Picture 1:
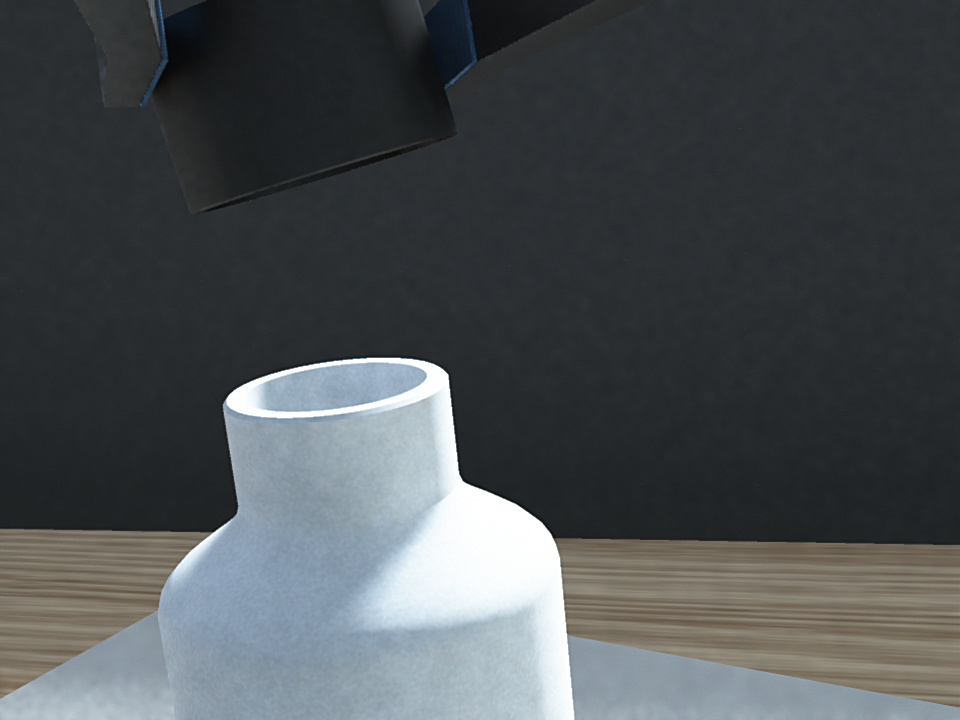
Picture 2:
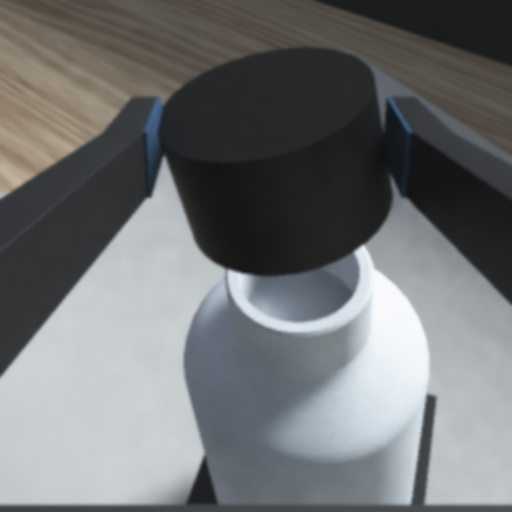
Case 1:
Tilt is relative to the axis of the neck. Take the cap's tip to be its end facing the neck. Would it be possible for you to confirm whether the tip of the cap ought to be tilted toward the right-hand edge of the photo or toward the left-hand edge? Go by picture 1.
It ought to be tilted toward the left-hand edge.
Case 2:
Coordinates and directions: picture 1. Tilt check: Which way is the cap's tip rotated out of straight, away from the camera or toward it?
The tip is rotated 5.5° toward the camera.
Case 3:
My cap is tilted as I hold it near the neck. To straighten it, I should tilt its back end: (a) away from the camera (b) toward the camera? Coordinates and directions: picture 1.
b
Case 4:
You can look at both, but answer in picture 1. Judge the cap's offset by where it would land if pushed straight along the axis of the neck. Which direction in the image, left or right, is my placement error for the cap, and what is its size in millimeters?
Right, 2.9 mm
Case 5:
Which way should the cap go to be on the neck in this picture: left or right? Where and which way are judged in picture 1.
left
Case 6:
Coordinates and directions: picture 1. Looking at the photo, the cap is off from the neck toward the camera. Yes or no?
Yes
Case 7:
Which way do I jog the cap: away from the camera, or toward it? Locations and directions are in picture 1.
away
